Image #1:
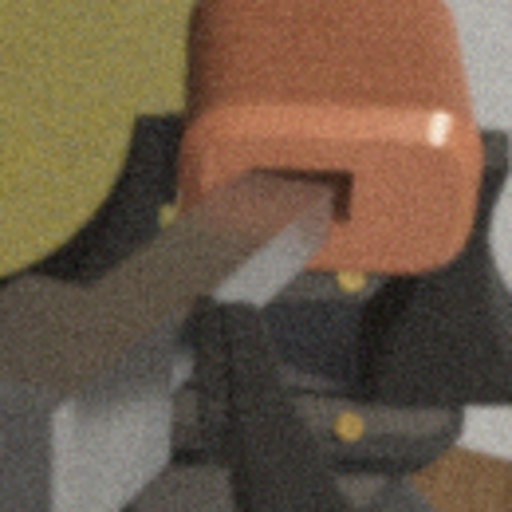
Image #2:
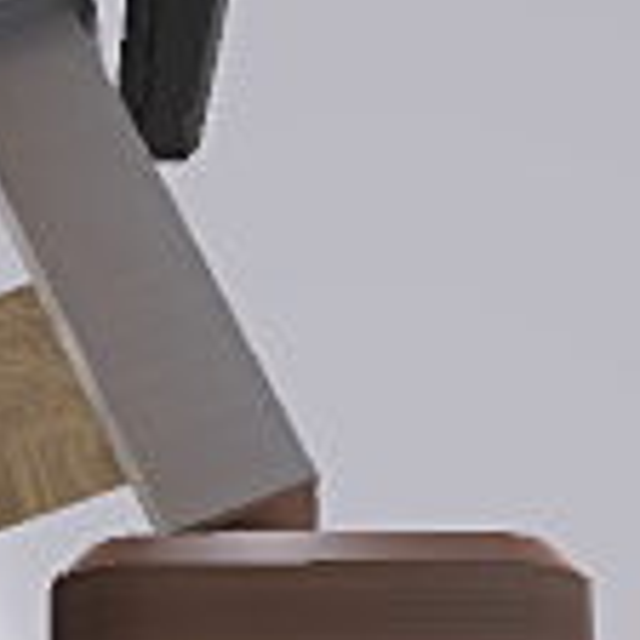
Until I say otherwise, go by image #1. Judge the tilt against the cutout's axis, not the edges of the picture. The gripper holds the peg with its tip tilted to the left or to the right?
The tip is tilted to the right.
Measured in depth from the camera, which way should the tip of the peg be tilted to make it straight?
Toward the camera
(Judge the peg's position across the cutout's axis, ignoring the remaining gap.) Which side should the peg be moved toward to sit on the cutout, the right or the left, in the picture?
right
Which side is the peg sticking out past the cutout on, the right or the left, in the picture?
left
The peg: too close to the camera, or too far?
Too close
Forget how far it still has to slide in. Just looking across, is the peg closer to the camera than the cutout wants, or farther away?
closer
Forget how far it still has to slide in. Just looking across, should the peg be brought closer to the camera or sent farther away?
farther away
